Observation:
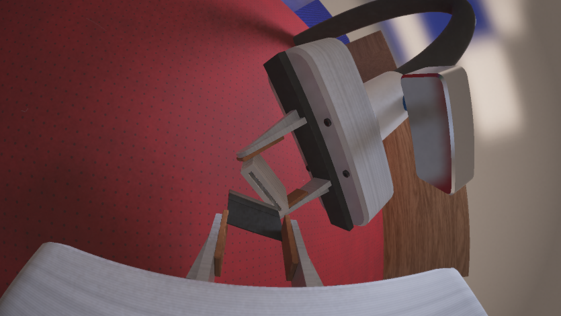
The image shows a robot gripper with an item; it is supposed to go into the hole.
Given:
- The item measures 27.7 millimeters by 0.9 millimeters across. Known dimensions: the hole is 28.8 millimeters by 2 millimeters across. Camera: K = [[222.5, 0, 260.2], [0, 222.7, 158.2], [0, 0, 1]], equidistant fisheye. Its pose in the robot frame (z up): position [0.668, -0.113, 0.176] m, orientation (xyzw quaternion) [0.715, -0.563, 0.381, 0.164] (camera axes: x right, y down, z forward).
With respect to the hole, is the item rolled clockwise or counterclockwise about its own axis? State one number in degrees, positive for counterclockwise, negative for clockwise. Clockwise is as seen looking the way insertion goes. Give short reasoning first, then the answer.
Across its leading end, its midline runs from (229,189) to (276,207)
Matched to the hole, that would run from (237,180) to (268,215)
So it's rolled about 28° counterclockwise
Final answer: 28
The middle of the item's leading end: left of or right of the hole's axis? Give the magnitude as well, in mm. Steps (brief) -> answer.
Leading end at (253,199), hole at (265,192)
Gap along the axis ≈ 3.3 mm
Pushed straight in, it lands at (253,195)
Its miss has a component of 11.9 px left
Scale that way ≈ 1.87 px/mm
Offset = 11.9 / 1.87 = 6.4 mm
Final answer: Left, 6.4 mm
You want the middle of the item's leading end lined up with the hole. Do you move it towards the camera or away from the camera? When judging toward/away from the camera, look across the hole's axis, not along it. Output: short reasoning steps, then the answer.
Leading end at (253,199), hole at (265,192)
Gap along the axis ≈ 3.3 mm
Pushed straight in, it lands at (253,195)
Its miss has a component of 3.4 px away from the camera
Scale that way ≈ 1.59 px/mm
Offset = 3.4 / 1.59 = 2.1 mm
Final answer: Towards
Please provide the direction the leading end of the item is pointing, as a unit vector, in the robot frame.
[0.65, -0.45, -0.61]
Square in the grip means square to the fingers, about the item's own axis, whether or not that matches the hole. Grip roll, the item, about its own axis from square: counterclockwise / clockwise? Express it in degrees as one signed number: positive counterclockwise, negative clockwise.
-19
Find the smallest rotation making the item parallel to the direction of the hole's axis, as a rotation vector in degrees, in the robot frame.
[-4, -4, -1]
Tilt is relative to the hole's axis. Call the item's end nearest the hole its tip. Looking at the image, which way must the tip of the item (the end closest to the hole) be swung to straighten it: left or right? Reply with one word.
right
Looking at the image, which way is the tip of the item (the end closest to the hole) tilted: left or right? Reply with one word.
left
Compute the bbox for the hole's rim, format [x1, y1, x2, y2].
[248, 171, 282, 211]
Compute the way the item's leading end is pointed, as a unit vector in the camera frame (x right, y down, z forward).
[-0.08, -0.35, 0.93]
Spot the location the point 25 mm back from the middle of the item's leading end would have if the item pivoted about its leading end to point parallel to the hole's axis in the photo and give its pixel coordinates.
(251,229)
